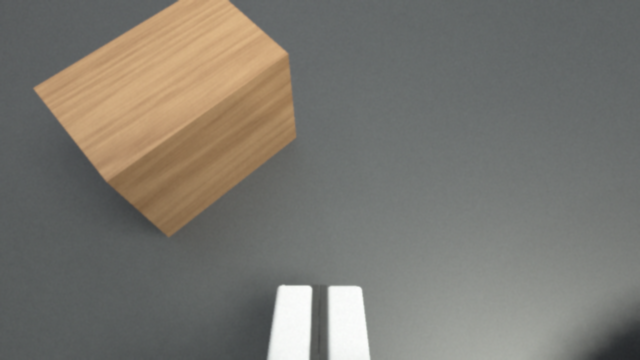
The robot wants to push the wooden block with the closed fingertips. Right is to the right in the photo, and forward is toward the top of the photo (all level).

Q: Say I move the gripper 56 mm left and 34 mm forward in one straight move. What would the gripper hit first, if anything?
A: The wooden block

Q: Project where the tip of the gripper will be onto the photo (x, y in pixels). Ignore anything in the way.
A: (129, 193)

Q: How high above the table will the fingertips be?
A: 18 mm
